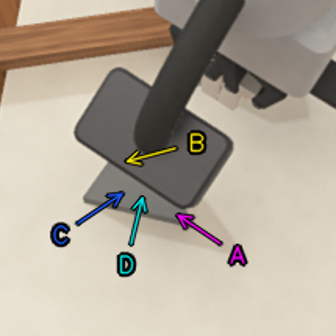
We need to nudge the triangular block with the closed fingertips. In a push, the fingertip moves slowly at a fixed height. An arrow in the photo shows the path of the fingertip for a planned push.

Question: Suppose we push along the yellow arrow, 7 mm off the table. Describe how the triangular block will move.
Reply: It slides, and turns counterclockwise by about 25° (seen from above).
